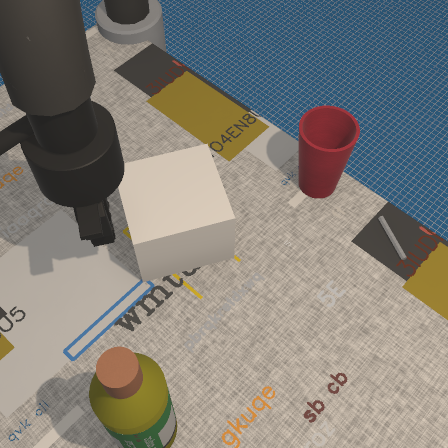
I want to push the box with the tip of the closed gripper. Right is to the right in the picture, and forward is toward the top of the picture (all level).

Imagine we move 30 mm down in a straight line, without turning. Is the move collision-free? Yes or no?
Yes
